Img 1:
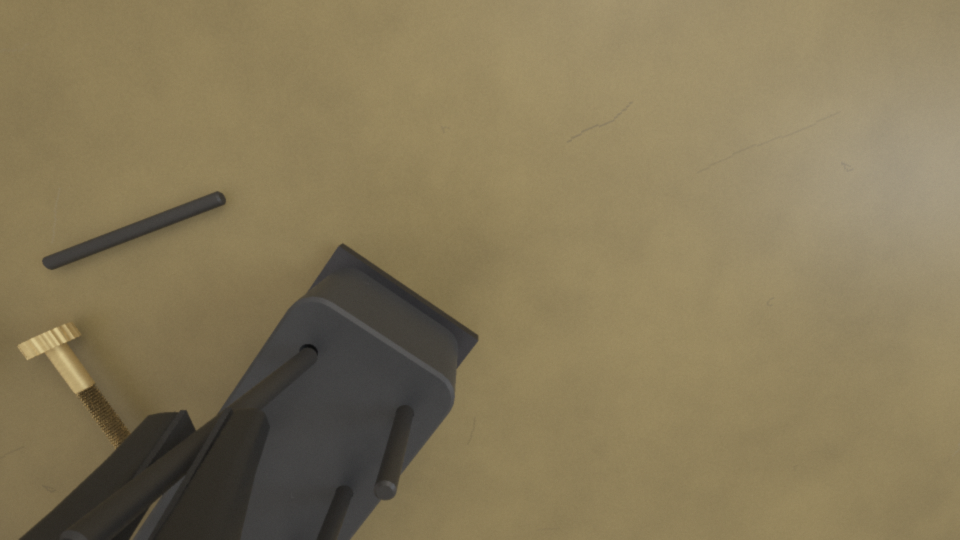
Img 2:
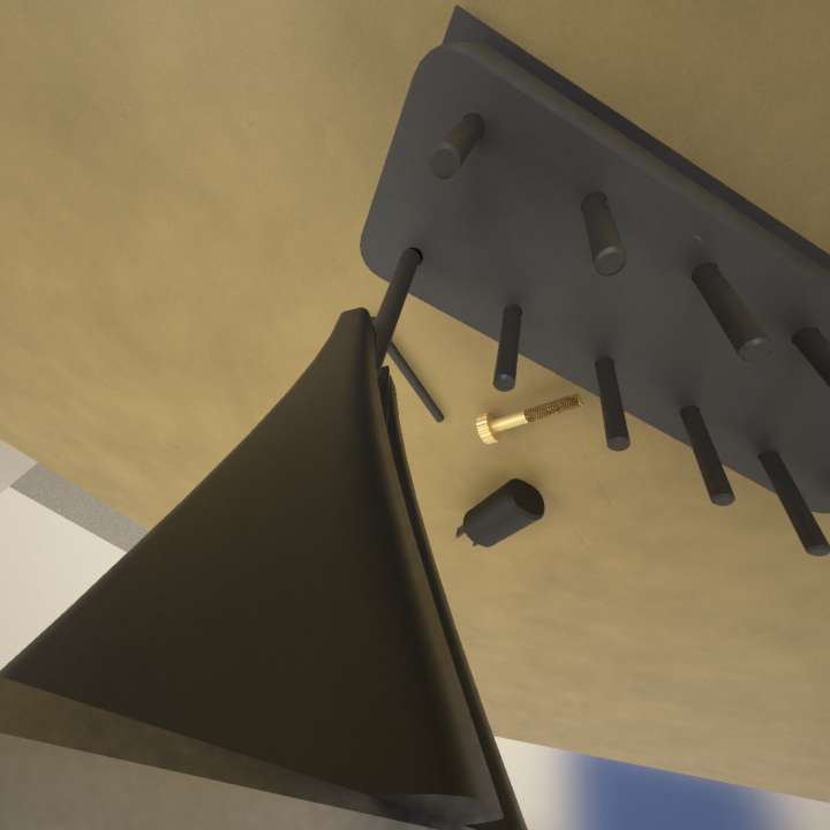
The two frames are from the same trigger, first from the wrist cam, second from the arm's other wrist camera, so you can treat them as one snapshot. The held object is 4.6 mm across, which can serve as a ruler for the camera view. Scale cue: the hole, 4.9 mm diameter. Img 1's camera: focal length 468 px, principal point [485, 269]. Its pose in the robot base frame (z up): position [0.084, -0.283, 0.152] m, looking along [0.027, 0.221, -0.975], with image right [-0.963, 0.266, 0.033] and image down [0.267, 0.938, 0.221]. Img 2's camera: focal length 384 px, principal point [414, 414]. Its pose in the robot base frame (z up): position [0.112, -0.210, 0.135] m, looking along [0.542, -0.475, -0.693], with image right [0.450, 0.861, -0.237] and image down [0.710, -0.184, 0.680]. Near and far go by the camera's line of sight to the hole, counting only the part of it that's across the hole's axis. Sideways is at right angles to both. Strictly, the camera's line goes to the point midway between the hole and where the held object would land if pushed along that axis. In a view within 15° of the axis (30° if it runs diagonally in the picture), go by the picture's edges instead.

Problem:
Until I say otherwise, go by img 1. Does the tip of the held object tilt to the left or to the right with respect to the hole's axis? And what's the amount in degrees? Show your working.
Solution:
Tip at [310, 355]
50 mm back along its center line: [142, 491]
If it were straight, that would be at [196, 492]
The difference has a component of 56.1 px to the left
At about 7.0 px/mm, that's 56.1 / 7.0 = 8.0 mm
Its back end leans asin(8.0 / 50) = 9° that way, so its tip points to the right
Final answer: Right, 9°

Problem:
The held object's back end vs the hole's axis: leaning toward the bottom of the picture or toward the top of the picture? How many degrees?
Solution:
0°

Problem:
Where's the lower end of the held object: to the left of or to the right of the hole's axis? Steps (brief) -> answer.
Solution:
Tip at [310, 355], hole at [308, 352]
Gap along the axis ≈ 1.9 mm
Pushed straight in, it lands at [312, 352]
Its miss has a component of 4.0 px to the right
Scale that way ≈ 3.99 px/mm
Offset = 4.0 / 3.99 = 1.0 mm
Final answer: Right

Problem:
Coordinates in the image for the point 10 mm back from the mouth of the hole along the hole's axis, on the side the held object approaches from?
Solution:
[294, 369]

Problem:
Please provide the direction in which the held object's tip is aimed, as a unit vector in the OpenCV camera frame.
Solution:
[0.13, -0.22, 0.97]

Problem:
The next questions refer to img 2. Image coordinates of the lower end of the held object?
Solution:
[410, 256]

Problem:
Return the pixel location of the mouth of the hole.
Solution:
[413, 257]

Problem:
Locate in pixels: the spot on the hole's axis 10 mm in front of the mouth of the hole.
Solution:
[403, 273]

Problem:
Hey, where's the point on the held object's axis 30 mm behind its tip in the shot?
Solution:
[380, 337]

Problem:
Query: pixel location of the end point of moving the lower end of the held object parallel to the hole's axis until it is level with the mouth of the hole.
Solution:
[412, 253]

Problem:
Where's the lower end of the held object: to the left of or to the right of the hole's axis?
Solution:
Left

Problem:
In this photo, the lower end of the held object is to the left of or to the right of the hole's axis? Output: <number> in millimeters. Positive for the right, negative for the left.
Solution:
-0.7
